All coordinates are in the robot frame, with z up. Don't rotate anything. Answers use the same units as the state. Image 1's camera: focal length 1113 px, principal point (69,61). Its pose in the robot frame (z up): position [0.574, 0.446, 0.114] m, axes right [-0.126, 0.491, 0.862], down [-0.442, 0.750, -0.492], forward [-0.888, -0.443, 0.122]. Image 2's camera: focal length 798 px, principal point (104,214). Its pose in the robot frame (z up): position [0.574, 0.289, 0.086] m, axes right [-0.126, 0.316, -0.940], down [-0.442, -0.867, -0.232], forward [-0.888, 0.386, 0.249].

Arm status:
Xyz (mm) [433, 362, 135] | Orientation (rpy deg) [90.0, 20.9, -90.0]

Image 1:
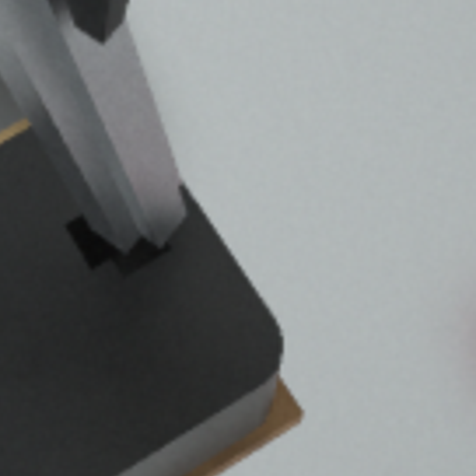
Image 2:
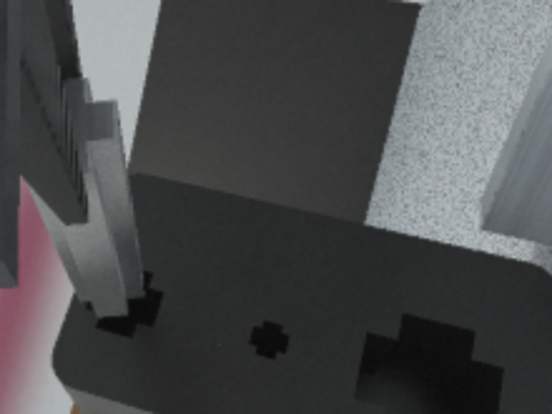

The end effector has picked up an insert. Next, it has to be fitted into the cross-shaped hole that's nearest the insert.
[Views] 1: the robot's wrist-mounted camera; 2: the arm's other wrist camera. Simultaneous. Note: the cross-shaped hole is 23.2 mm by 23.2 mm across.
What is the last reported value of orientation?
[90.0, 20.9, -90.0]
